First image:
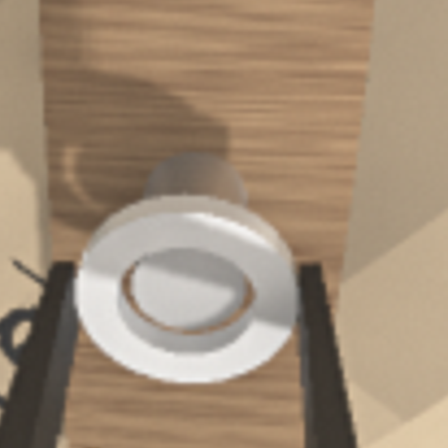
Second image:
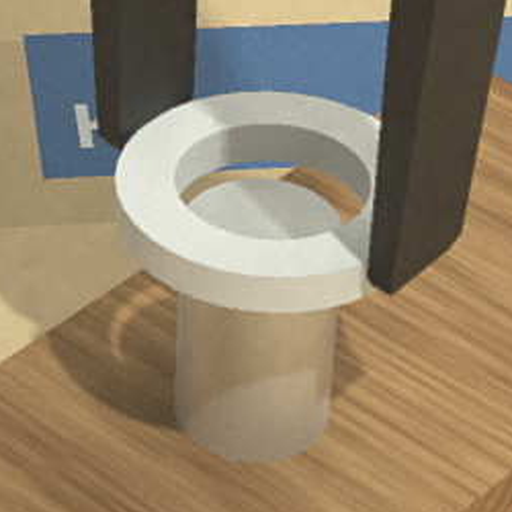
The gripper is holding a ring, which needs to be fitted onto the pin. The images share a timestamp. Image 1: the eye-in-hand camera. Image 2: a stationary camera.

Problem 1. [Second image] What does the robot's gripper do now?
It's lined up and straight, so push it straight on.
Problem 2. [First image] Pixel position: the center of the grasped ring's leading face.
(188, 283)
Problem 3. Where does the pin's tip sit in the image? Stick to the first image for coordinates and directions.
(188, 288)
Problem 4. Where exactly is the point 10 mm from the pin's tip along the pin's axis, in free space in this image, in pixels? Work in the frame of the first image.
(185, 333)
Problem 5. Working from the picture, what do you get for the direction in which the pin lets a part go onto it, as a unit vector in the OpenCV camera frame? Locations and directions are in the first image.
[0.04, -0.39, 0.92]
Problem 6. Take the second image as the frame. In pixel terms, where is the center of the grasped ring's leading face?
(270, 218)
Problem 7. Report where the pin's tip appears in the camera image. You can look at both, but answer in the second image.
(262, 228)
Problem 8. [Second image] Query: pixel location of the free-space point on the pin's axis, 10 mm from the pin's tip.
(266, 148)
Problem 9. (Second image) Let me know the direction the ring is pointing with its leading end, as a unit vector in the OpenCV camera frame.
[-0.05, 0.71, 0.71]
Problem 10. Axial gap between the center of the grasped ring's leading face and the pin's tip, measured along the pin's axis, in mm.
0.6 mm
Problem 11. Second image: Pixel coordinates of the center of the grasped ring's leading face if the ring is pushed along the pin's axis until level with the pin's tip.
(270, 222)
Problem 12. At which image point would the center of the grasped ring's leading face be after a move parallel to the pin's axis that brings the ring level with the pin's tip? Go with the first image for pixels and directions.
(188, 281)
